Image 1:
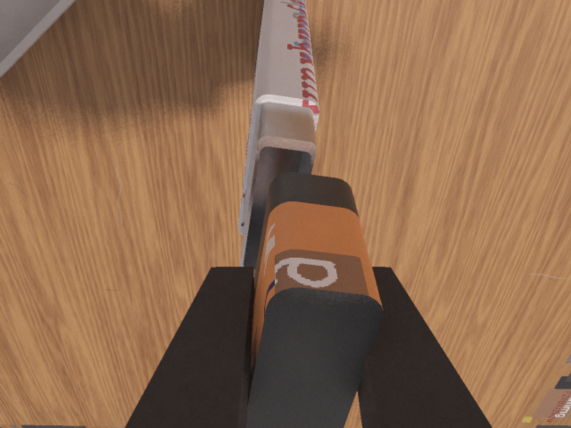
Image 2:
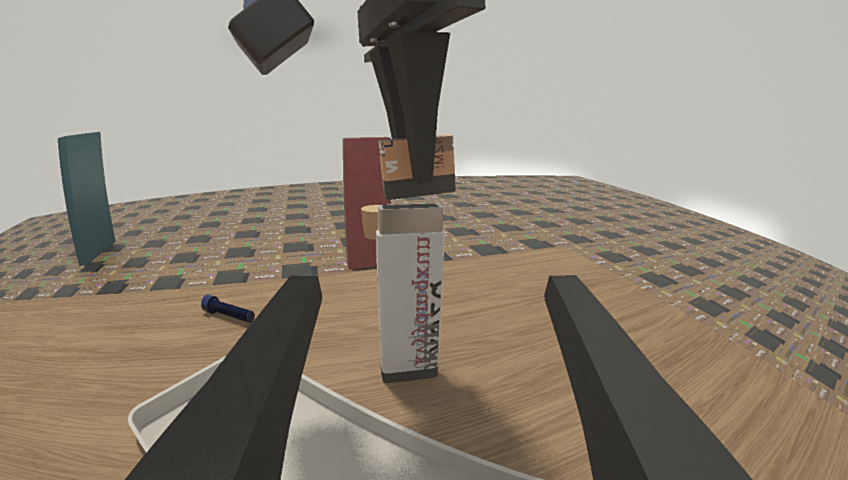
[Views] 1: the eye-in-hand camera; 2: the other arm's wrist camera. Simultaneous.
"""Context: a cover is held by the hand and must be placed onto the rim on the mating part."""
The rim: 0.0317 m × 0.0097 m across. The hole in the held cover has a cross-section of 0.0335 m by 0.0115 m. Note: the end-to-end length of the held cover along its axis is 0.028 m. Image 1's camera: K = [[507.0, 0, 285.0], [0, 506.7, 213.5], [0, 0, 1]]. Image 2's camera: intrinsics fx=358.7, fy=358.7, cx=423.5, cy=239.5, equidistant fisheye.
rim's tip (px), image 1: [274, 215]
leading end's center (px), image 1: [295, 261]
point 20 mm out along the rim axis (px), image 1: [272, 298]
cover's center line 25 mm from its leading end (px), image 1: [302, 374]
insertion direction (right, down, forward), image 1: [0.00, -0.61, 0.79]
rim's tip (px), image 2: [410, 206]
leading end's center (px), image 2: [419, 193]
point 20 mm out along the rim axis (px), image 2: [411, 166]
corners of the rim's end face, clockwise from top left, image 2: [377, 205], [438, 203], [444, 207], [379, 209]
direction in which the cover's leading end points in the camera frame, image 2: [0.07, 0.94, 0.35]
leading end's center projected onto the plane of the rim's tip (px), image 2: [419, 203]
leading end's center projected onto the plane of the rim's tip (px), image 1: [295, 242]
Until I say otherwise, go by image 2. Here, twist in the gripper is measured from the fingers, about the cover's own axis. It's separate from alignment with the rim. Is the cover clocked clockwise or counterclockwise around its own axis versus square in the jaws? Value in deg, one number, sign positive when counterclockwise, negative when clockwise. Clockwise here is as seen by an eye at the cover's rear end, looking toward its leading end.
-9
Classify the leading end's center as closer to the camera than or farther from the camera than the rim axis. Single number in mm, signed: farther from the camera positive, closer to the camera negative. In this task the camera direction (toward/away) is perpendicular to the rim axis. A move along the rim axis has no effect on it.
5.8
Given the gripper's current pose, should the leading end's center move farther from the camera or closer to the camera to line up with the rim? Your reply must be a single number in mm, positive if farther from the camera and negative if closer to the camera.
-5.8
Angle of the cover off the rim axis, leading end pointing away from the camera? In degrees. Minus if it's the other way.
1
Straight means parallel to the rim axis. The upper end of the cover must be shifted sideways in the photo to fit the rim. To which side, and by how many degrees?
Right, 5°
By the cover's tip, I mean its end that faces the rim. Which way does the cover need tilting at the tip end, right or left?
Left
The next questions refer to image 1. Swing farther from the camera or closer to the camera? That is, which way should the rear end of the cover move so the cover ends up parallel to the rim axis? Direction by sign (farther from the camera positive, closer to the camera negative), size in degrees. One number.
5
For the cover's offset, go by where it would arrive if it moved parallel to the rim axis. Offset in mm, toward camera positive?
-6.3 mm
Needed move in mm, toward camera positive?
6.3 mm
